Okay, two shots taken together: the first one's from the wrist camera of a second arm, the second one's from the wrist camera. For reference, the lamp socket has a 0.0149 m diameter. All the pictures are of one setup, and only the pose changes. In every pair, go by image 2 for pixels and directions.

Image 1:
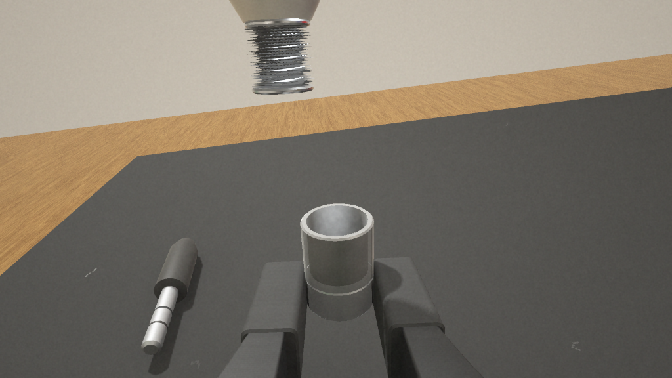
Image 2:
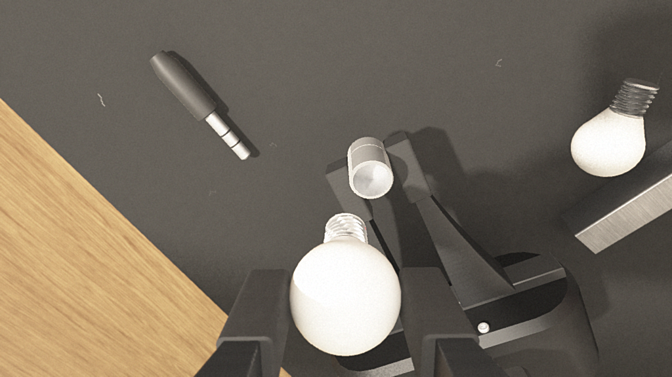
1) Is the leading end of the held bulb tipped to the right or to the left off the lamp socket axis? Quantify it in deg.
Right, 1.7 degrees
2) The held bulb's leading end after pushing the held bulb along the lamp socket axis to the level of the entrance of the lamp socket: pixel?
(344, 183)
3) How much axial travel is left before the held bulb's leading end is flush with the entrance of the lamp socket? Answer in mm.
30.4 mm

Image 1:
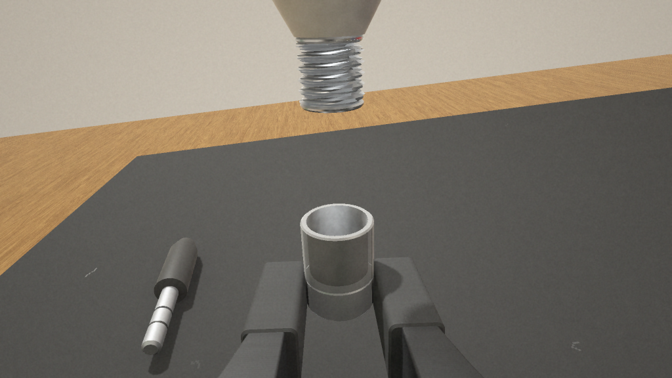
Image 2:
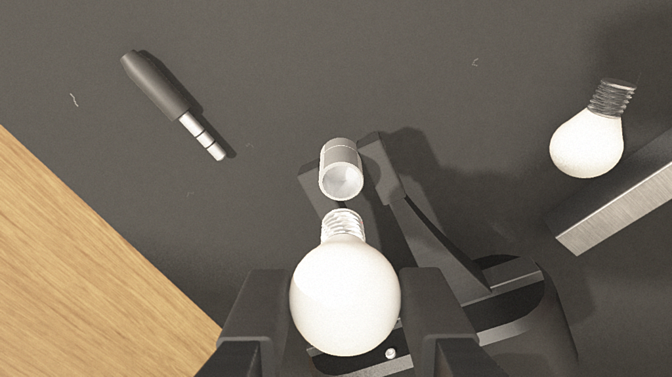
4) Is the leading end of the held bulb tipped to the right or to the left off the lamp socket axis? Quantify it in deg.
0.0 degrees
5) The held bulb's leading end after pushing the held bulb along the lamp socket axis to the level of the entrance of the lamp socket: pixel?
(341, 182)
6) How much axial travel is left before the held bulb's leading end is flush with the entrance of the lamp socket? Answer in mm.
27.6 mm

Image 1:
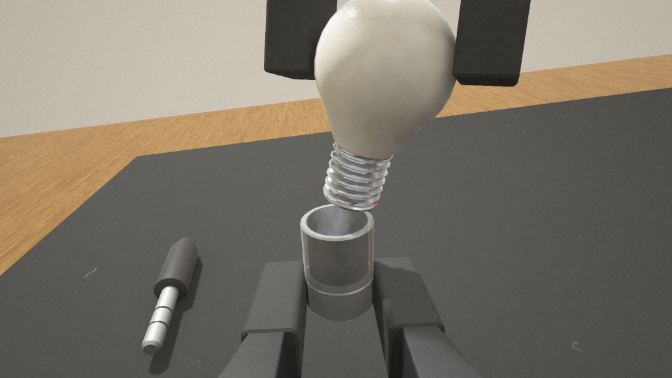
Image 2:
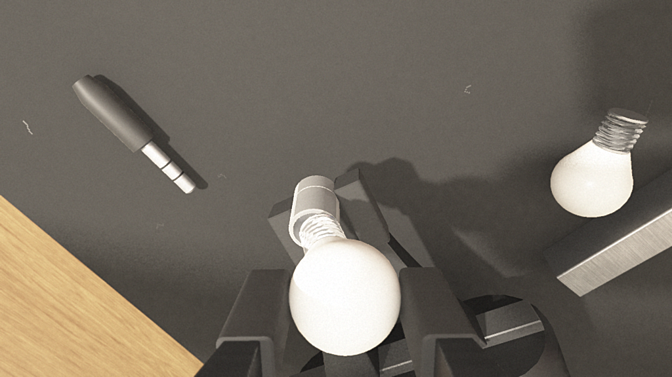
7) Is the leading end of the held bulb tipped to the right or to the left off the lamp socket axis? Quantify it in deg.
Left, 13.9 degrees
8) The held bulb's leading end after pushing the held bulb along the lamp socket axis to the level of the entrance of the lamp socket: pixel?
(319, 222)
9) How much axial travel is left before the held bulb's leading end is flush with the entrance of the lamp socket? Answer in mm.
4.6 mm

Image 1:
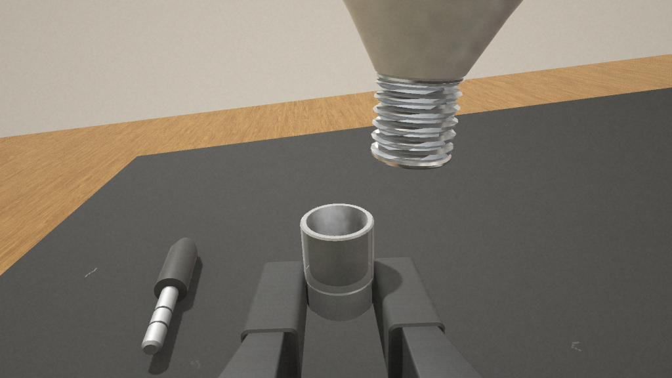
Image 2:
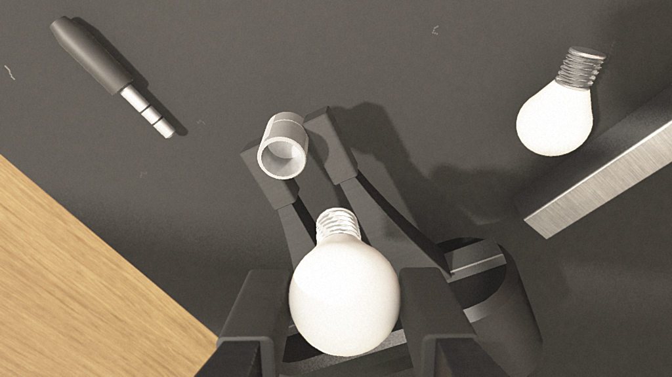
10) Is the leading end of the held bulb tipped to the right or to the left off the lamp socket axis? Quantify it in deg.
Left, 3.1 degrees
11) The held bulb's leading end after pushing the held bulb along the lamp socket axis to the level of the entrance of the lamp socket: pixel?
(336, 185)
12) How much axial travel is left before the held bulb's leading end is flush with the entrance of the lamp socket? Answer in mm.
22.7 mm

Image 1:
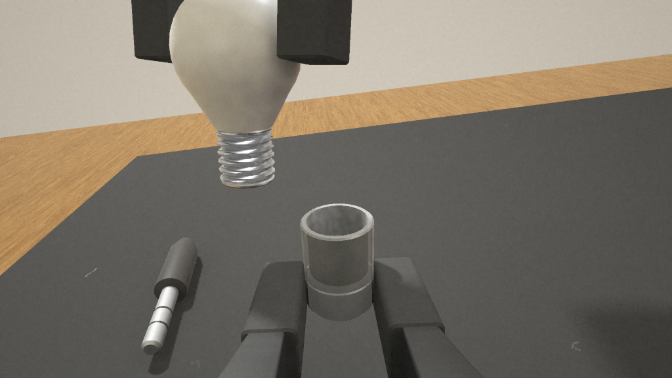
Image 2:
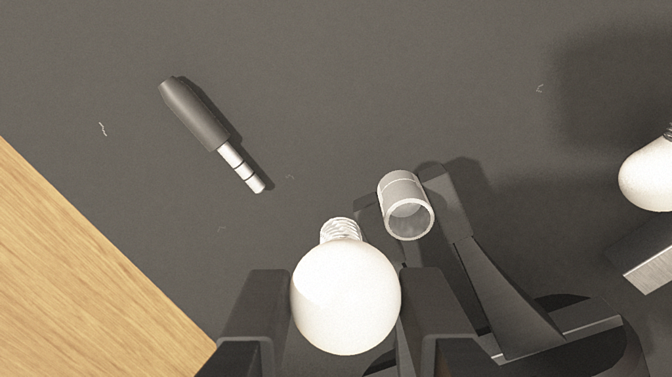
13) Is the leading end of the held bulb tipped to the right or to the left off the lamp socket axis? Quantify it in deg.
Left, 1.5 degrees
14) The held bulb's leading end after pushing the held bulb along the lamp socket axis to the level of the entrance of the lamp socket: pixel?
(340, 222)
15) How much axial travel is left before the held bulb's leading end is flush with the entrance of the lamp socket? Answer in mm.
7.1 mm
